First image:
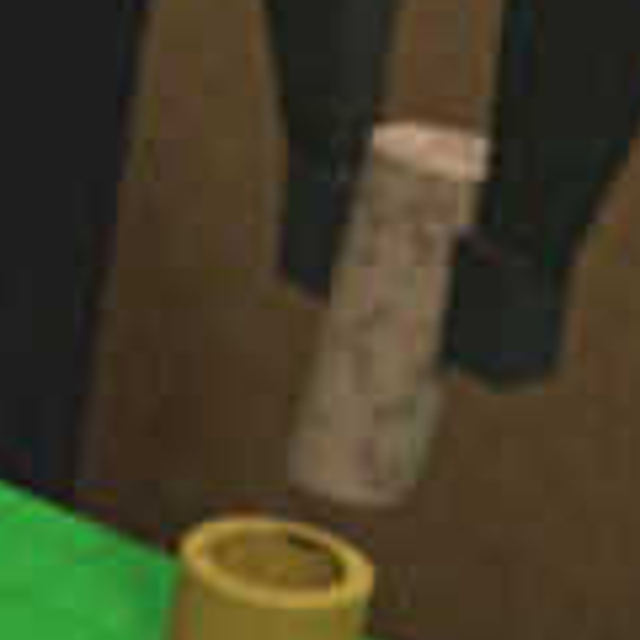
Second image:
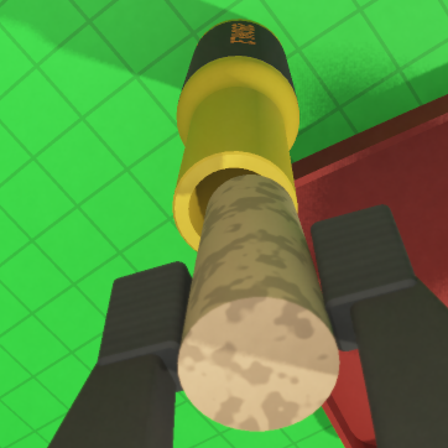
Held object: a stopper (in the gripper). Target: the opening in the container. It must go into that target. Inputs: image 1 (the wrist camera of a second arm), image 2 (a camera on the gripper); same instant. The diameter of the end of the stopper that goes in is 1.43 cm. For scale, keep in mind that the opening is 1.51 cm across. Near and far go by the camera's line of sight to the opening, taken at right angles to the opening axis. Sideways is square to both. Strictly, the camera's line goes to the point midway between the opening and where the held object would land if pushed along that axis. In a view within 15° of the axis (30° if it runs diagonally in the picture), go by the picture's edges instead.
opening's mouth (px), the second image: (234, 210)
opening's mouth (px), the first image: (276, 559)
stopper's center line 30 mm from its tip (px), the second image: (256, 324)
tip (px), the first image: (346, 476)
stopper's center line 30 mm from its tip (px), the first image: (425, 225)
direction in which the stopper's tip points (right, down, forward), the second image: [0.07, -0.49, 0.87]
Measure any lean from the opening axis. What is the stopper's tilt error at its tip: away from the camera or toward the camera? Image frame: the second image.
The tip is off by 5° away from the camera.
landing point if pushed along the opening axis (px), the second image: (250, 184)
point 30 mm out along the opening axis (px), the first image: (325, 318)
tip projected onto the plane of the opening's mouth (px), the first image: (326, 569)
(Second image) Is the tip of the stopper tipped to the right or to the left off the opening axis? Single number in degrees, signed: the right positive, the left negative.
-1
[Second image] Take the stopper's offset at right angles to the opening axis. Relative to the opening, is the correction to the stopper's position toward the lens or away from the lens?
Away from the lens
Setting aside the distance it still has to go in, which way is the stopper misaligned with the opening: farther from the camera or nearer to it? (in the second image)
Nearer
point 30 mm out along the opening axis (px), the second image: (230, 315)
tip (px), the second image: (250, 217)
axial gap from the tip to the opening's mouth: 1.2 cm
